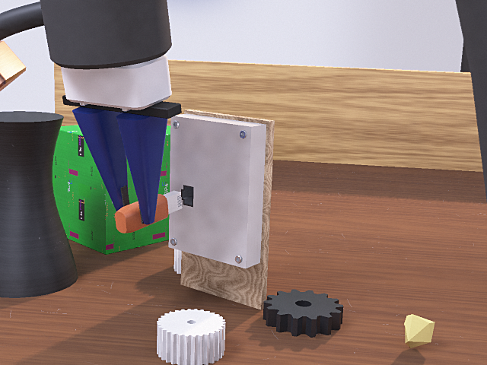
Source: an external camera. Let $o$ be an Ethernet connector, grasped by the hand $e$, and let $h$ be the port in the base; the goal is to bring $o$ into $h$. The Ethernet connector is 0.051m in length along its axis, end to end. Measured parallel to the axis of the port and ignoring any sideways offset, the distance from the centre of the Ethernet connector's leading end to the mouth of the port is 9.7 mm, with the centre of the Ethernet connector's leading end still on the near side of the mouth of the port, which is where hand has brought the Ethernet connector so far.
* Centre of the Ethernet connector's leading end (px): (178, 199)
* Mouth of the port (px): (188, 195)
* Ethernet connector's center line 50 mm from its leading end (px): (121, 221)
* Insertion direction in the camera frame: [0.59, -0.15, 0.79]
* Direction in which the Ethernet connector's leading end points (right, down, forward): [0.65, -0.27, 0.71]
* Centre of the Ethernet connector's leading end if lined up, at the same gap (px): (179, 198)
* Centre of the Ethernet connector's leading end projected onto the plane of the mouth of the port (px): (187, 196)
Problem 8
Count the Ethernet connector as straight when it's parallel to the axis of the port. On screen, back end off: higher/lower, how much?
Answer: Lower, 6°
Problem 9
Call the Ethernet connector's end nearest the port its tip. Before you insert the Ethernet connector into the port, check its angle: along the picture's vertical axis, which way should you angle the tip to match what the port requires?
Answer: Down
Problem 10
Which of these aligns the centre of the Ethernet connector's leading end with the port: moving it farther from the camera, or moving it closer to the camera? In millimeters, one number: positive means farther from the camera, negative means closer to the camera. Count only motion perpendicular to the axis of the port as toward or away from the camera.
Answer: -0.9
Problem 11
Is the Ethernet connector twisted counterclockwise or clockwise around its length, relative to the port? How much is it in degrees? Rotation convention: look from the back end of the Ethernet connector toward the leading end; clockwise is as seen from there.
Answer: 0°
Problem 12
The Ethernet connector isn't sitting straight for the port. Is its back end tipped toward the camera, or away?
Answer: Away
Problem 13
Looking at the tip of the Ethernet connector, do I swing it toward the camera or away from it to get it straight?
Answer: Away
